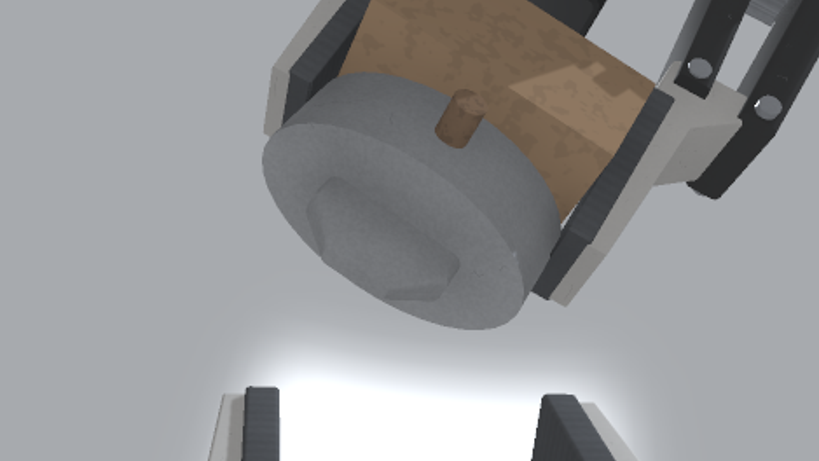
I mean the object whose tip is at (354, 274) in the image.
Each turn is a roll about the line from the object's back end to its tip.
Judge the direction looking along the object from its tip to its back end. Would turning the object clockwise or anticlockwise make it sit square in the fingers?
anticlockwise
